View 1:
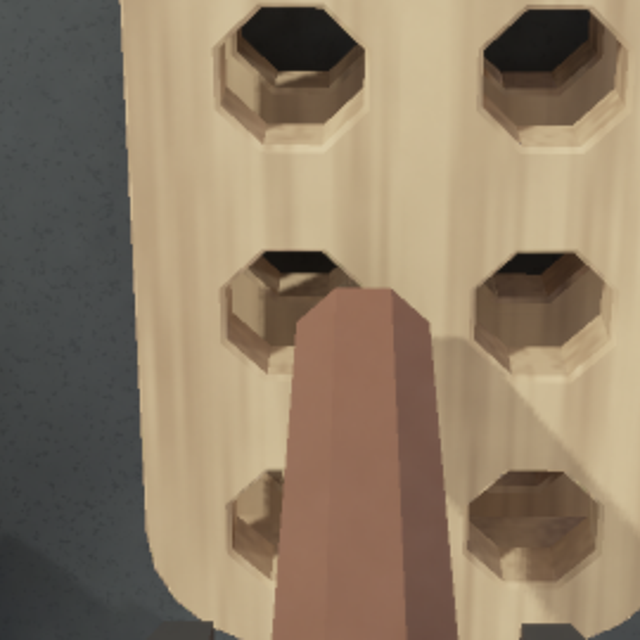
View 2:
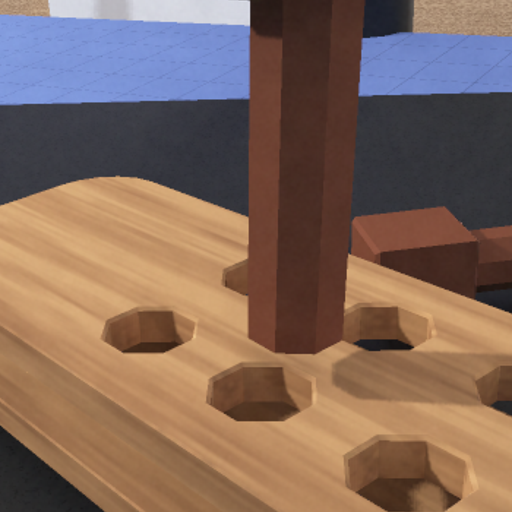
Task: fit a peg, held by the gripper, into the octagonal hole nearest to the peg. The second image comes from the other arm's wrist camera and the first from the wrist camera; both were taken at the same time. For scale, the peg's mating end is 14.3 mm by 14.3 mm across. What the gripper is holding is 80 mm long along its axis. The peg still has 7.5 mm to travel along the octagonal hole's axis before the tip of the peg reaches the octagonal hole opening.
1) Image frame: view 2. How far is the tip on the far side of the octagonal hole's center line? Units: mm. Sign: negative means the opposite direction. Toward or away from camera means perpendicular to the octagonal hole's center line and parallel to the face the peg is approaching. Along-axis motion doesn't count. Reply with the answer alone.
5.7
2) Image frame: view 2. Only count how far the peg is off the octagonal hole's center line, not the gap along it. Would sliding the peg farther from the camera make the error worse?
Yes
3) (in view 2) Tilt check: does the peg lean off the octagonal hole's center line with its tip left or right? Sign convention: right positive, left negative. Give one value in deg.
-3
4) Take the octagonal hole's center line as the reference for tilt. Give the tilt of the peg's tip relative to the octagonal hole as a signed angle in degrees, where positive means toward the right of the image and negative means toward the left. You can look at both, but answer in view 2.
-3°
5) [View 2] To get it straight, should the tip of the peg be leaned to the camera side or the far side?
Lean it 2° to the camera side.
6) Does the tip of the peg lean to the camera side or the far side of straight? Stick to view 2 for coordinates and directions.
It leans to the far side, by 2°.
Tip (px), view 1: [363, 346]
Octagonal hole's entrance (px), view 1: [294, 316]
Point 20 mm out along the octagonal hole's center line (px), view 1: [284, 411]
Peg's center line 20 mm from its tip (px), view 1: [363, 460]
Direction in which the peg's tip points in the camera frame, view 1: [-0.01, -0.36, 0.93]
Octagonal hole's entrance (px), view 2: [261, 390]
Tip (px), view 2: [294, 328]
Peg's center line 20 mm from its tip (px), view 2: [298, 211]
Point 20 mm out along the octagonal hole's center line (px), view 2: [257, 274]
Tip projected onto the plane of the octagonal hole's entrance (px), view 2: [295, 370]
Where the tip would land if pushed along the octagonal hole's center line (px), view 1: [363, 313]
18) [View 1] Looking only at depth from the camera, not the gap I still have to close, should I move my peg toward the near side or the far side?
Toward the far side.
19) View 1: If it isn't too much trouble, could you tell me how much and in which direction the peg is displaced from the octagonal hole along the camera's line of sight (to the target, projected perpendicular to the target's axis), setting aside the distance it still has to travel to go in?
0.8 mm toward the camera
